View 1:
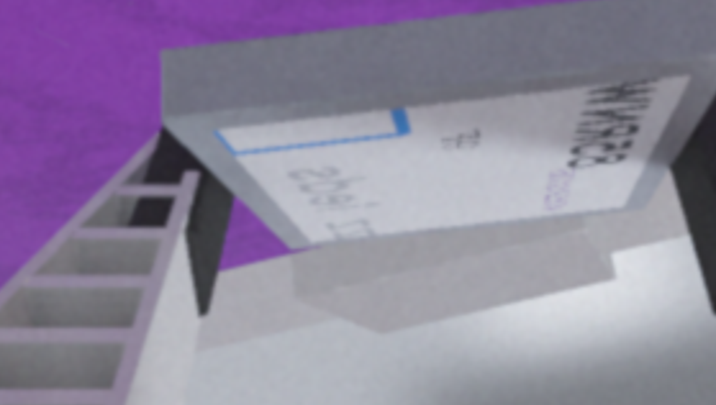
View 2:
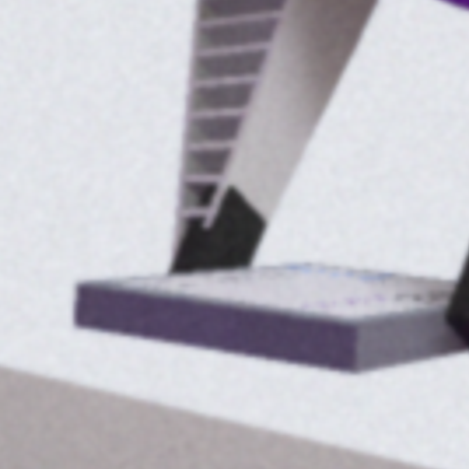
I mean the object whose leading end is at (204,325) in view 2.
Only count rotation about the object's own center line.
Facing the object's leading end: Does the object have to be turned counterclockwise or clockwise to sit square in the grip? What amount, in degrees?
counterclockwise, 6 degrees
